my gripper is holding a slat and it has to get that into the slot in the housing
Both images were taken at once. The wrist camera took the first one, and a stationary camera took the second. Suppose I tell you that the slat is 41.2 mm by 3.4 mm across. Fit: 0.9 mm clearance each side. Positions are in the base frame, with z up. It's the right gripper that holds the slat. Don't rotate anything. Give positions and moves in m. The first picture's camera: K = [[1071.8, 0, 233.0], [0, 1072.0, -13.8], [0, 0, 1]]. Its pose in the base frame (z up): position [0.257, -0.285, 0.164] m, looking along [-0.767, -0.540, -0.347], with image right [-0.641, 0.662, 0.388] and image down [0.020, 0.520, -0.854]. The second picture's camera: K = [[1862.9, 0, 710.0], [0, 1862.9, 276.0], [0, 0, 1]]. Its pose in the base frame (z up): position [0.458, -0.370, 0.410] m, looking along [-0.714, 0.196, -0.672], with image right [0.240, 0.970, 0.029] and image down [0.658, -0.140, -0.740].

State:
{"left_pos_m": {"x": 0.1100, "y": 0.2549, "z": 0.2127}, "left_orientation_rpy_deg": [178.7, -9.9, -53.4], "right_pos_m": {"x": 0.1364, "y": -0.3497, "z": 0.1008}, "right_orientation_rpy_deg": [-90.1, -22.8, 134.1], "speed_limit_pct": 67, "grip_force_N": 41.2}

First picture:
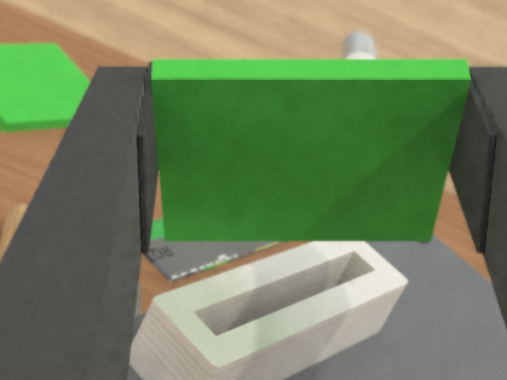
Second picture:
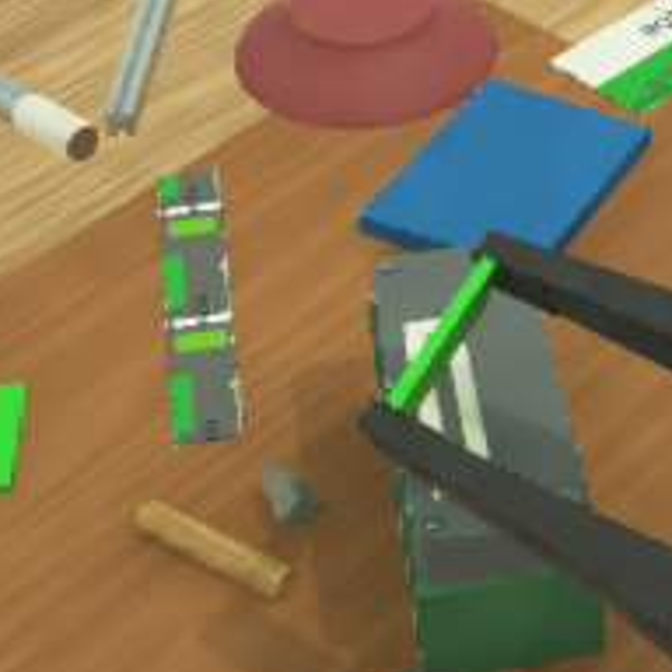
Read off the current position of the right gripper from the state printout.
{"x": 0.1364, "y": -0.3497, "z": 0.1008}

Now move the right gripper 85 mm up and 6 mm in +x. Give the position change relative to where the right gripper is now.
{"x": 0.0060, "y": 0.0000, "z": 0.0850}
